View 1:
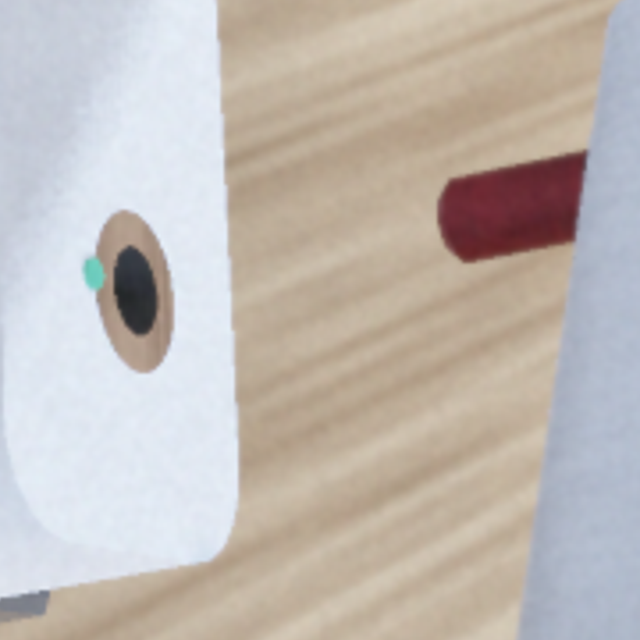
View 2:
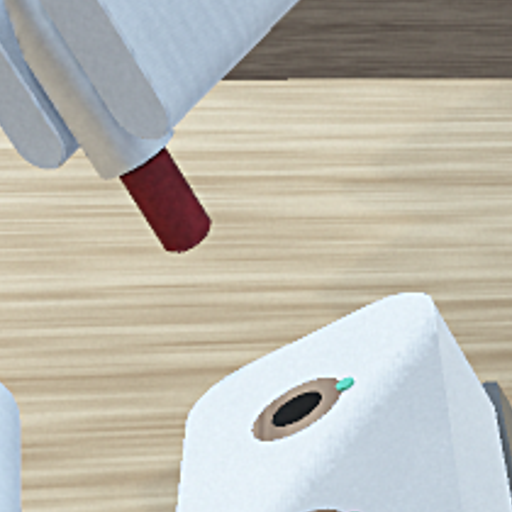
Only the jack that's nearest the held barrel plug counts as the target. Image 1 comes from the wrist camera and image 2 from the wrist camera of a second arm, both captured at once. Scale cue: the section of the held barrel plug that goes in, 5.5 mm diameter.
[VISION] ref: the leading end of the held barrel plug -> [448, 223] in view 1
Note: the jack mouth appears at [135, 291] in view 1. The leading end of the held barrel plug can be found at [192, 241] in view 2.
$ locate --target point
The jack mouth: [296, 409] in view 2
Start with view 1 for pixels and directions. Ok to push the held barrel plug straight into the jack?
Yes. It's lined up and straight, so guide it straight in.
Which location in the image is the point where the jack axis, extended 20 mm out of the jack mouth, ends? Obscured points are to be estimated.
[416, 232]
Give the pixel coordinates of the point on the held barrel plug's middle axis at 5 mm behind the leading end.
[521, 208]
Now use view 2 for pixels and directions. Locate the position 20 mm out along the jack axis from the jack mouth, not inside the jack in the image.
[202, 259]
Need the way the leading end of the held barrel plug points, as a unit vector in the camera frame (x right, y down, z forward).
[0.57, 0.76, 0.33]
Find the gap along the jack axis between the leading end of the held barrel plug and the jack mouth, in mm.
22.3 mm
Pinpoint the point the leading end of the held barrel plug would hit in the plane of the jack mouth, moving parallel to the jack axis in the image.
[297, 409]
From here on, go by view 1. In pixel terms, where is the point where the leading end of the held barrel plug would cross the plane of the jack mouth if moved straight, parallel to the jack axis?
[134, 289]
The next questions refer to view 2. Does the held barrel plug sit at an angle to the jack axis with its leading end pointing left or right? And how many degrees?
0°
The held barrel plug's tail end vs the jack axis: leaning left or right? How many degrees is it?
0°
